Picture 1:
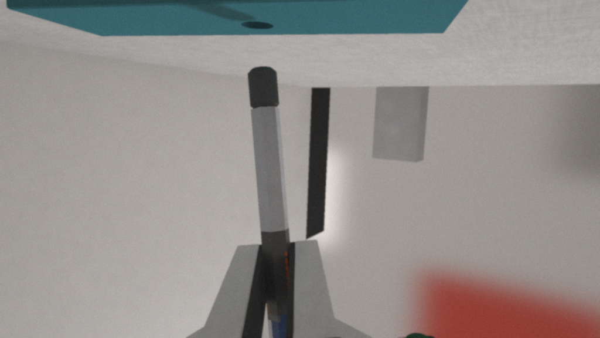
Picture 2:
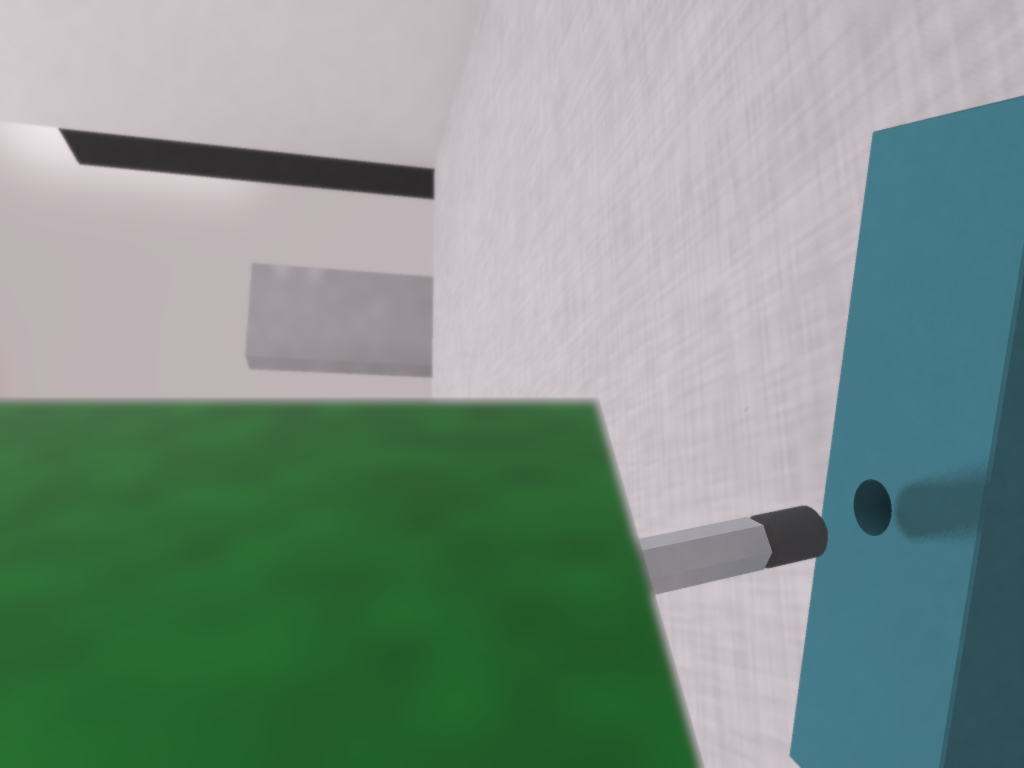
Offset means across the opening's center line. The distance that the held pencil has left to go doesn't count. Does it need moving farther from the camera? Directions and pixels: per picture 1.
Yes.
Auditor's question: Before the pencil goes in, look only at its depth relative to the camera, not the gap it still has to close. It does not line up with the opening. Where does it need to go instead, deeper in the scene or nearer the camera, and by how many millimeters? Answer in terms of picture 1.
Deeper in the scene, 3.7 mm
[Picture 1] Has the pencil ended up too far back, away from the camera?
No
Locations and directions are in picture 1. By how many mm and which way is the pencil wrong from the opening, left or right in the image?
1.3 mm right
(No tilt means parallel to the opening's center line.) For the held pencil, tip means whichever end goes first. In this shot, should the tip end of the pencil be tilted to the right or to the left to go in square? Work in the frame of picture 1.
It should be tilted to the right.
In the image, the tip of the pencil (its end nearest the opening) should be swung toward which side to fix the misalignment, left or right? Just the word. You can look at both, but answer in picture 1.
right
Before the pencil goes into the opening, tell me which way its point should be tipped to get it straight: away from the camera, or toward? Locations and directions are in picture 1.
Toward
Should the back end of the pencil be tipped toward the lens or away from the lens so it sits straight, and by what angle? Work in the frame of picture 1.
Away from the lens, 9°
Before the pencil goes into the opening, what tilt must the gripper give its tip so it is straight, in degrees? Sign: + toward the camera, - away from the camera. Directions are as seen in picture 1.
+9°
